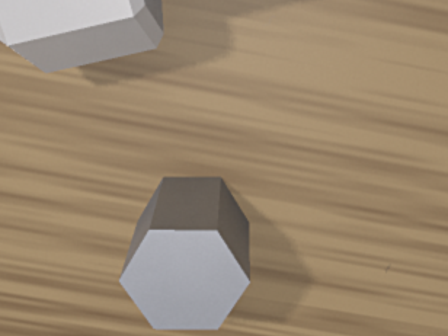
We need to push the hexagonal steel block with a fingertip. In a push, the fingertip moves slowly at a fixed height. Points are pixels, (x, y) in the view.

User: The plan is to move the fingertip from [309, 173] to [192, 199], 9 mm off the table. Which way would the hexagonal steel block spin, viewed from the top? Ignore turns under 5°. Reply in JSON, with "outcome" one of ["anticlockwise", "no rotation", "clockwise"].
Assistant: {"outcome": "anticlockwise"}
